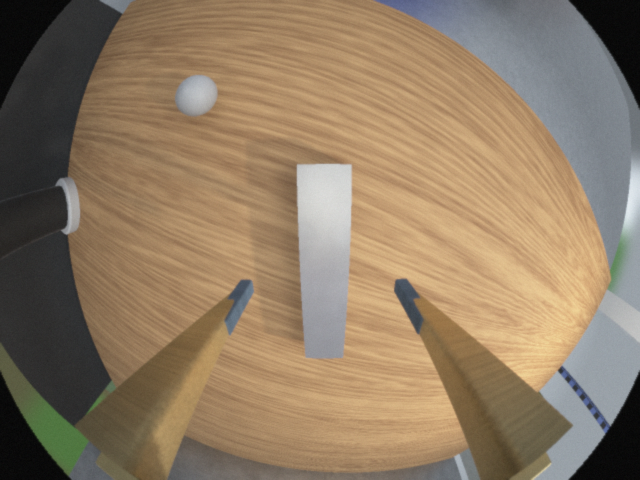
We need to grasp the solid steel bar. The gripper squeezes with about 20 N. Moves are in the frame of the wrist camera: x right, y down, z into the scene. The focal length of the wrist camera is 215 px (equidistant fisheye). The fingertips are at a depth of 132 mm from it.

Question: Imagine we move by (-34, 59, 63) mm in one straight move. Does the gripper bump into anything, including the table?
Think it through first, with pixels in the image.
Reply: Path of the gripper's tip: (323, 287) to (287, 330)
Height above the table: 56 mm to 14 mm
After 70 mm, a finger hits the solid steel bar at (346, 320).
Answer: Yes

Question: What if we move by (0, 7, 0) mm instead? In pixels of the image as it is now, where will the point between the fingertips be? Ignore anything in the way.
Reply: (323, 298)

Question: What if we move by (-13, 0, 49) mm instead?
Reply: (307, 274)

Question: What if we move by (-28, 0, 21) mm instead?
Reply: (284, 280)
